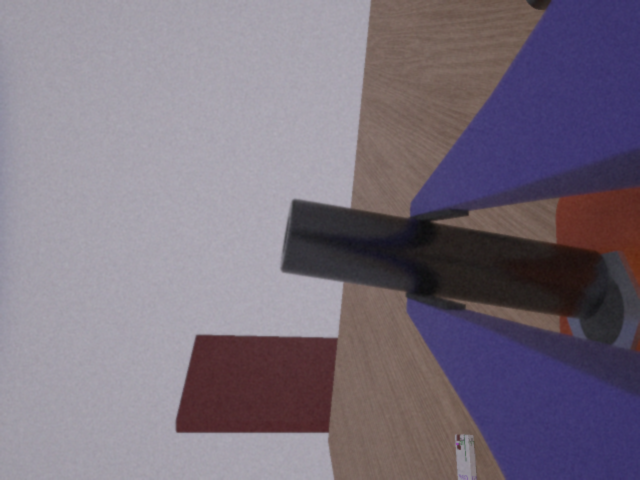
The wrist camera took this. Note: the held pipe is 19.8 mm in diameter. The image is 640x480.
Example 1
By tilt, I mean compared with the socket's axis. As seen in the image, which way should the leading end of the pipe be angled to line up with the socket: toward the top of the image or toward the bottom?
top
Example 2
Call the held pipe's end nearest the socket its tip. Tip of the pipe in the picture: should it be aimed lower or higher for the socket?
higher
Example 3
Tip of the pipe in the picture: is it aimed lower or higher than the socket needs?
lower
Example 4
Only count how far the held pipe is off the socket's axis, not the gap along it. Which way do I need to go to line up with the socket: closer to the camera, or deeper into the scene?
Closer to the camera.
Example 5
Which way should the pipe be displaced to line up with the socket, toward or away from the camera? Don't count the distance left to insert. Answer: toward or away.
toward
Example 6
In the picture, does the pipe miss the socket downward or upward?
It misses upward in the picture.
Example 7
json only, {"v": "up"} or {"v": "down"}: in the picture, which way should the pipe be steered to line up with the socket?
{"v": "down"}
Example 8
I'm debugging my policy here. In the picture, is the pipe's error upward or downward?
Upward
